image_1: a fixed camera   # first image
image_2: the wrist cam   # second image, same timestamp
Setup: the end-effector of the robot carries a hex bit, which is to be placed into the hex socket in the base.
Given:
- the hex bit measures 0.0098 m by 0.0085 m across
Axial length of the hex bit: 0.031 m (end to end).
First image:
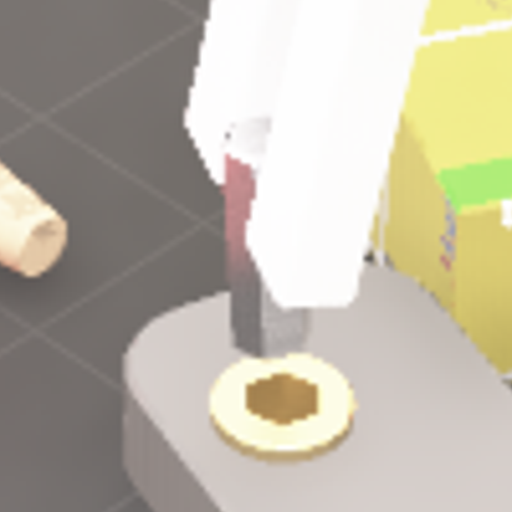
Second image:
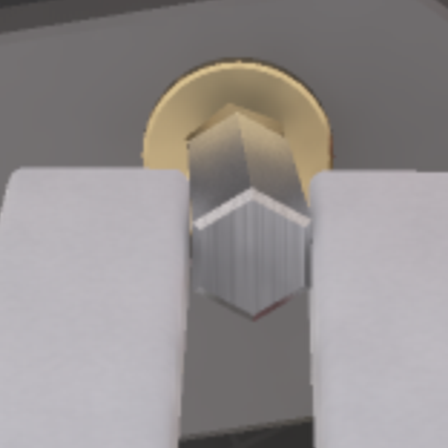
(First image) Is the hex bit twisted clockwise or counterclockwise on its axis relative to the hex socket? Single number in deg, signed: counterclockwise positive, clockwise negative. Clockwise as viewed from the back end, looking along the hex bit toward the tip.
-9

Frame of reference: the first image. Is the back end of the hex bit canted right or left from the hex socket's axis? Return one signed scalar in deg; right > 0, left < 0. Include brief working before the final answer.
Tip at (271, 340)
30 mm back along its center line: (261, 140)
If it were straight, that would be at (278, 144)
The difference has a component of 16.6 px left
At about 8.68 px/mm, that's 16.6 / 8.68 = 1.9 mm
Its back end leans asin(1.9 / 30) = 4° that way, so its tip points right
Final answer: -4

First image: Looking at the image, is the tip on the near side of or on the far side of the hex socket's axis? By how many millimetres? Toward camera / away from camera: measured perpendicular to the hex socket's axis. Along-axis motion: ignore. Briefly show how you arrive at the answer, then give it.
The first image: tip at (271, 340), hex socket at (282, 398)
The second image: tip at (237, 167), hex socket at (238, 157)
Let g be the gap along the axis, d the offset away from the first image's camera, and s the offset to the right in the first image
s ≈ -1.5 mm
In the first image it looks 6.9 mm out along the axis: 0.75 g + 0.67 d = 6.9
In the second image it looks 0.0 mm across the axis (right is positive): 0.95 d - 0.31 s = 0.0
Solving: g = 9.6 mm, d = -0.5 mm
Final answer: 0.5 mm to the near side

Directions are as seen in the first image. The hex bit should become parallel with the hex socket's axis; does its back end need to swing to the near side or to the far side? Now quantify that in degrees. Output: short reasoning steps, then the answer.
Tip at (271, 340)
30 mm back along its center line: (261, 140)
If it were straight, that would be at (278, 144)
The difference has a component of 3.8 px to the far side
At about 5.48 px/mm, that's 3.8 / 5.48 = 0.7 mm
Its back end leans asin(0.7 / 30) = 1° that way, so its tip points to the near side
Final answer: 1° to the near side
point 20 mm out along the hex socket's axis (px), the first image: (287, 271)
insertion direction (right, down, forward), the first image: [-0.03, 0.78, 0.62]
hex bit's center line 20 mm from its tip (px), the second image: (246, 222)
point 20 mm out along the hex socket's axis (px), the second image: (235, 220)
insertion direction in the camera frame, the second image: [0.01, -0.27, 0.96]
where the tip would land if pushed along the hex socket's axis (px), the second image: (238, 139)
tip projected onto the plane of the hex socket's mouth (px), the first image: (269, 401)
